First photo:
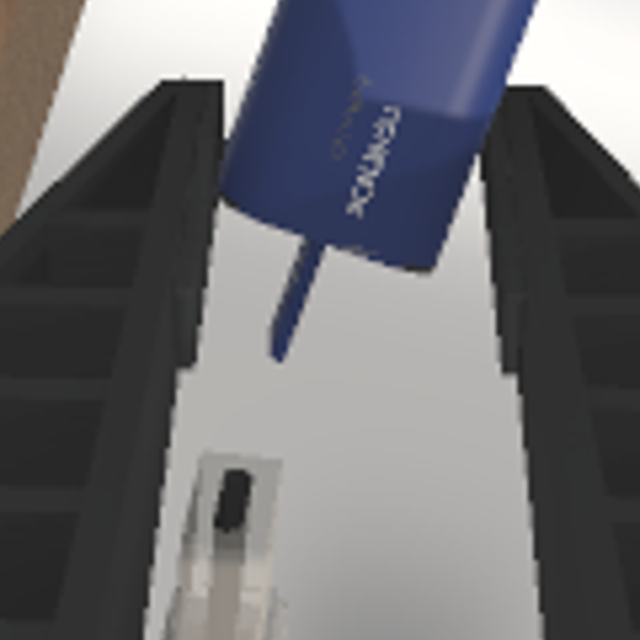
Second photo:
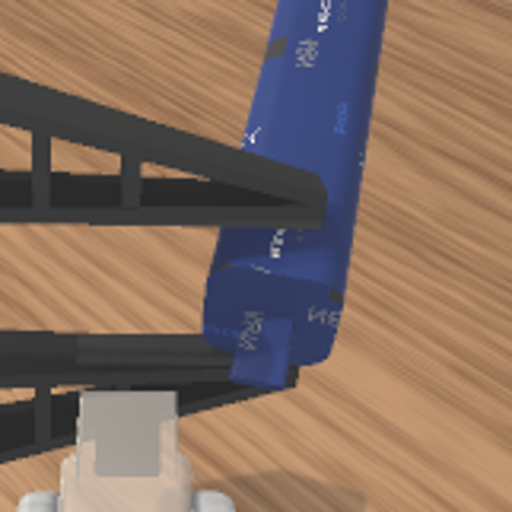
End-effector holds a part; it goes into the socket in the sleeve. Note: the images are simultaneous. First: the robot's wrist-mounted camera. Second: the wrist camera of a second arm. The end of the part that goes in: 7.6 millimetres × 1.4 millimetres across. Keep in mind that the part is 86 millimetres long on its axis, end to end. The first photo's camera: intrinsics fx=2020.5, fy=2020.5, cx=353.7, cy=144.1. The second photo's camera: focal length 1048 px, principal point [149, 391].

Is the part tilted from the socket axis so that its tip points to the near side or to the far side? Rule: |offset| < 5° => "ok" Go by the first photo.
Near side
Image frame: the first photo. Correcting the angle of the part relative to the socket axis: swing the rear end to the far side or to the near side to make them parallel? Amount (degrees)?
Near side, 12°
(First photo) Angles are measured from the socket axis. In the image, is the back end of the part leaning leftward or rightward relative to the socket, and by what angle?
Rightward, 14°
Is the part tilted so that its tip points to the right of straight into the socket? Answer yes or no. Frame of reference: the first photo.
no
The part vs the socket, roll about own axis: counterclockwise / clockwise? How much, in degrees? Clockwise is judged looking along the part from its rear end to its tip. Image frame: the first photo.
Counterclockwise, 3°
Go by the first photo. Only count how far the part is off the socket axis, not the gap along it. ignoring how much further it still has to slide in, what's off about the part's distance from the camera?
it's too far
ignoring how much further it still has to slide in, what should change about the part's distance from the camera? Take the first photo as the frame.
make it closer
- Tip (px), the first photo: [275, 347]
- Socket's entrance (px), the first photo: [233, 499]
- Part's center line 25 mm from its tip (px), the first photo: [379, 66]
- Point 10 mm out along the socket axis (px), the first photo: [243, 385]
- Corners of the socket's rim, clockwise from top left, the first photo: [226, 468], [252, 471], [241, 532], [213, 529]
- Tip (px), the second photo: [256, 383]
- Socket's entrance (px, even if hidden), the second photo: [128, 409]
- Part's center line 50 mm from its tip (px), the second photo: [304, 143]
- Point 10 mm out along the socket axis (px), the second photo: [129, 363]
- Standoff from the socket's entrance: 0.0038 m
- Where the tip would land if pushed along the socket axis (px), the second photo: [258, 402]
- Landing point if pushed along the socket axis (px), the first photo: [272, 387]
